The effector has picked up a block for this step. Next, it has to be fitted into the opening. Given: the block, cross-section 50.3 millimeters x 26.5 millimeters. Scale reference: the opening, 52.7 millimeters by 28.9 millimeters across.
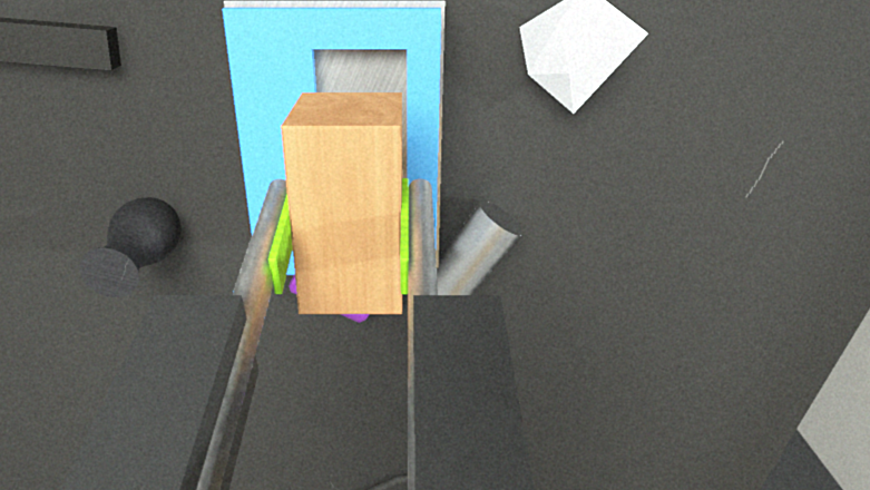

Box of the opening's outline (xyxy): [311, 48, 407, 205]
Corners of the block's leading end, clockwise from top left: (304, 93), (399, 93), (400, 253), (317, 253)
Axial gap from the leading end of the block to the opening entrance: 26.7 mm
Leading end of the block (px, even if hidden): (355, 178)
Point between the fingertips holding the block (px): (351, 194)

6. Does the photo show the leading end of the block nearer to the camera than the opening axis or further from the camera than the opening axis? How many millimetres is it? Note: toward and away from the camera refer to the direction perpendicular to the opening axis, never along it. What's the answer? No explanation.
4.8 mm further

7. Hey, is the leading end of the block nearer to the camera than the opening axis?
No
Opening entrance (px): (362, 131)
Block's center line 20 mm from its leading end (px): (349, 209)

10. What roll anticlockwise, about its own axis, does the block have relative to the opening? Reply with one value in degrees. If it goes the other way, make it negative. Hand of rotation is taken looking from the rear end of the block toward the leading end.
0

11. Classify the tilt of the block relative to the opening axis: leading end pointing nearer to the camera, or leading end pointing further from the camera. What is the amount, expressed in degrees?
0 deg
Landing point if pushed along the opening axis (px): (362, 146)
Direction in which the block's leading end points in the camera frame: [0.00, -0.43, 0.90]
